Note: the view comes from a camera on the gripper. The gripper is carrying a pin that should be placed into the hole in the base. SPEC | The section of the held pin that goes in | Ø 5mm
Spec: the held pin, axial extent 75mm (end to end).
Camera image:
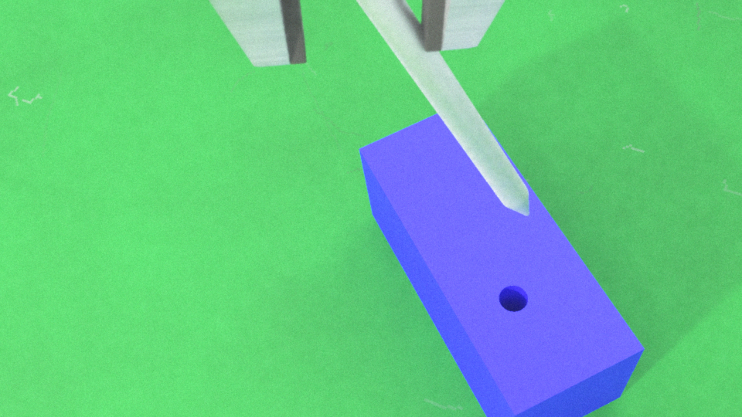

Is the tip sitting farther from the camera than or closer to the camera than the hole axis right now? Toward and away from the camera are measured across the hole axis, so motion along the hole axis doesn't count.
Closer
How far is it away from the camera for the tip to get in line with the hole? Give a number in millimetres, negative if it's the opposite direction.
1.1
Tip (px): [527, 214]
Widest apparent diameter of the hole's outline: 29 px
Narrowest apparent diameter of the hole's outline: 26 px
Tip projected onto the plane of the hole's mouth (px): [516, 303]
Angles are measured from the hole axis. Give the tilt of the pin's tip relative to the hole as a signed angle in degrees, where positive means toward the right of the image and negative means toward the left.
+19.8°
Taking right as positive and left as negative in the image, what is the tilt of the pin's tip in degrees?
19.8°
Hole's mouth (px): [513, 298]
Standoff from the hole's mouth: 40.3 mm
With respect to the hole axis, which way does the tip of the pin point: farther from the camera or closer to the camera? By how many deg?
Farther, 5.2 degrees
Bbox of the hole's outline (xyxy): [499, 285, 527, 311]
